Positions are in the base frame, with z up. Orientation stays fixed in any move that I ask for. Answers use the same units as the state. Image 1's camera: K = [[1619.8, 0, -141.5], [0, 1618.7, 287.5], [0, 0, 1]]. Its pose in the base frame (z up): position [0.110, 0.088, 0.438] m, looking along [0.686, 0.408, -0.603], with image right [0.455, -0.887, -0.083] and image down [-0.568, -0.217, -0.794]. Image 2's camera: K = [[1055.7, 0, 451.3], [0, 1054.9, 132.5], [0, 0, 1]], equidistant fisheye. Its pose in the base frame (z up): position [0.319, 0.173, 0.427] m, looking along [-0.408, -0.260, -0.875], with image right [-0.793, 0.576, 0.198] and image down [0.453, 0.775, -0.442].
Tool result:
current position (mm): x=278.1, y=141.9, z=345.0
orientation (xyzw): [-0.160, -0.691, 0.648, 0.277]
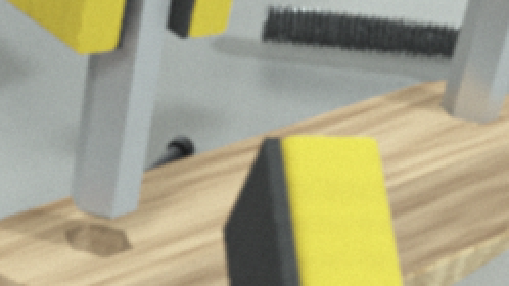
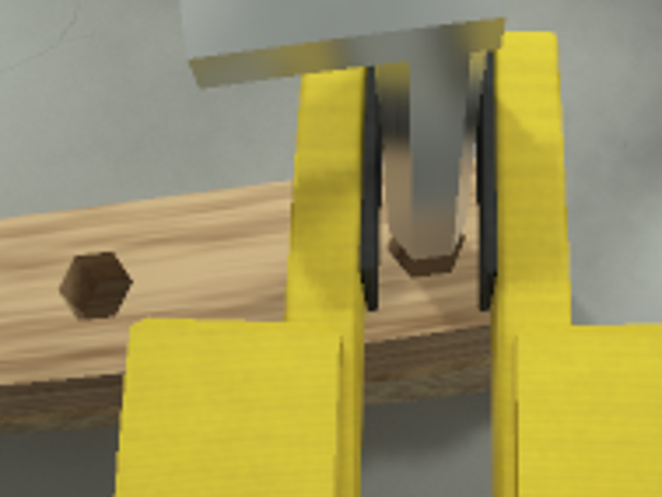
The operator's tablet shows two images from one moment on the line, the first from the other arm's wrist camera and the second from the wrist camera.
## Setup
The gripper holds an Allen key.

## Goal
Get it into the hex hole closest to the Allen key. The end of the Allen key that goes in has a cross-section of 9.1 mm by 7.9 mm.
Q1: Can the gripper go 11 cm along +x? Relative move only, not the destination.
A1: x=110.0, y=0.0, z=0.0

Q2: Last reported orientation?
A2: [-0.160, -0.691, 0.648, 0.277]
